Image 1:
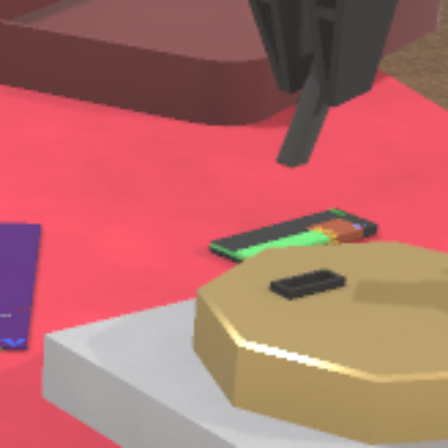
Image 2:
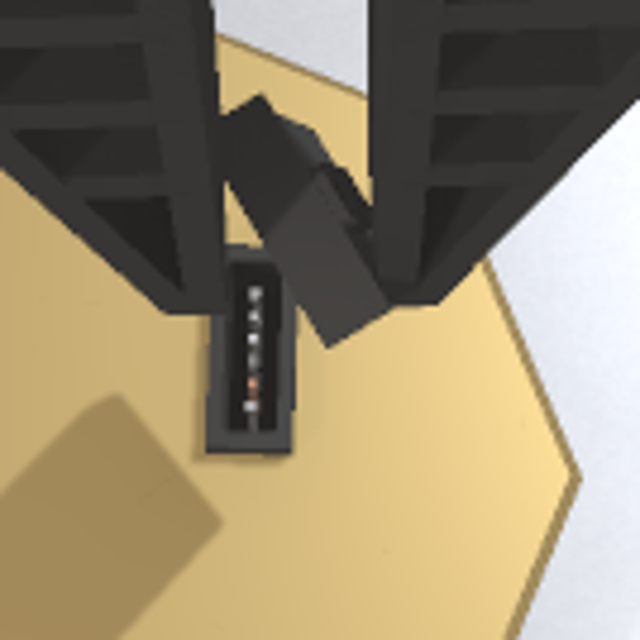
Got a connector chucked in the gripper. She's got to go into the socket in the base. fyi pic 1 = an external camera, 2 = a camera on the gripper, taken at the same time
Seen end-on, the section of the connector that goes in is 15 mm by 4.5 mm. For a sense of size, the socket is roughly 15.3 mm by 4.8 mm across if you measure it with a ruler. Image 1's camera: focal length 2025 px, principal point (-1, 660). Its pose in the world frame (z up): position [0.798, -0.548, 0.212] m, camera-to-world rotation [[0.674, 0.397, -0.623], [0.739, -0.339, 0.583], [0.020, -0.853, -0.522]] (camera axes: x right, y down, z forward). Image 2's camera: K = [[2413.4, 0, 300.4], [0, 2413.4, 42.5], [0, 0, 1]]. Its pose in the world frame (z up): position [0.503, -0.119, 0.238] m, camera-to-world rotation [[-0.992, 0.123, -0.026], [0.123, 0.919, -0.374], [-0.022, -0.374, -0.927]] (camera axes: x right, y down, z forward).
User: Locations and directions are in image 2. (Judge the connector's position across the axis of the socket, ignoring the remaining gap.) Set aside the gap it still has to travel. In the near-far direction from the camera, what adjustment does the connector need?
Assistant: Move it nearer the camera.
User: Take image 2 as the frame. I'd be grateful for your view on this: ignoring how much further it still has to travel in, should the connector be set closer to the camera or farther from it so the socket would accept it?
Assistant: closer
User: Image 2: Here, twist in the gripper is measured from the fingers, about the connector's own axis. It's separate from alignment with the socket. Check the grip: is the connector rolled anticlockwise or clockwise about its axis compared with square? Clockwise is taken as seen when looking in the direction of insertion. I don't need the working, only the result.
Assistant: Anticlockwise
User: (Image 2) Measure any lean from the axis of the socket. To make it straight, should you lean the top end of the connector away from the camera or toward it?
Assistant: away
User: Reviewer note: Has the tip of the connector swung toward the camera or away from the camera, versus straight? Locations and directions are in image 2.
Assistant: The tip has swung 16° away from the camera.
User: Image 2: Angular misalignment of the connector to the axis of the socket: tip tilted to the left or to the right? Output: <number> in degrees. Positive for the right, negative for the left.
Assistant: 7
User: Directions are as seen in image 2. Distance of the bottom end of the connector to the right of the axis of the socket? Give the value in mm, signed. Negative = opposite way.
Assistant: 8
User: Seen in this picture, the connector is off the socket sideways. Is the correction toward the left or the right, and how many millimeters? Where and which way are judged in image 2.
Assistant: Toward the left, 8 mm
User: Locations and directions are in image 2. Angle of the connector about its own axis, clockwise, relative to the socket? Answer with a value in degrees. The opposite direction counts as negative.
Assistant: -32
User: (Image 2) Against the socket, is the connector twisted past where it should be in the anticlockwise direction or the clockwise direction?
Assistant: anticlockwise
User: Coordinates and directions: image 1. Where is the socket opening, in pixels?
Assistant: (308, 279)
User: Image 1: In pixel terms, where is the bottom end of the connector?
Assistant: (291, 163)
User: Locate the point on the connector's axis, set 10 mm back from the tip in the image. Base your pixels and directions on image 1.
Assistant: (307, 122)
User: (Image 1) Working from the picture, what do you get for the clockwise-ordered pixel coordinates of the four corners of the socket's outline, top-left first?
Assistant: (277, 282), (325, 271), (338, 277), (290, 288)
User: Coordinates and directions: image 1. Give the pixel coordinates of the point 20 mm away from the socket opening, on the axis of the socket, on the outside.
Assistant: (316, 199)
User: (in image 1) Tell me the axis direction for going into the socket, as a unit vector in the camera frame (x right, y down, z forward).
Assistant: [-0.02, 0.85, 0.52]
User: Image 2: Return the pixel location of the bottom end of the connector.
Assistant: (338, 225)
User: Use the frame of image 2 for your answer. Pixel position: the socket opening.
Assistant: (252, 344)
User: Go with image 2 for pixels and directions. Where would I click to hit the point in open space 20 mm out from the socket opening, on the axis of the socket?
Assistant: (241, 279)
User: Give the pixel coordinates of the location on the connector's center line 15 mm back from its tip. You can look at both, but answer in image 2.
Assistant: (315, 222)
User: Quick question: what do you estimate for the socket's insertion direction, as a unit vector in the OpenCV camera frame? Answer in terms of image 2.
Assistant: [0.02, 0.37, 0.93]
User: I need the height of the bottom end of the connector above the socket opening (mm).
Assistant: 27
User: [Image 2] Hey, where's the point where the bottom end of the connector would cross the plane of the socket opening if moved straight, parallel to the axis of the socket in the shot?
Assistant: (340, 321)
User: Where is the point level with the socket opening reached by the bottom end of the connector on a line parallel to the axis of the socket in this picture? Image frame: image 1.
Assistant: (281, 271)
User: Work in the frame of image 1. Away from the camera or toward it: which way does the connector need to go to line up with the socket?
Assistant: toward
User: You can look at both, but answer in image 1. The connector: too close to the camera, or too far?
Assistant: Too far
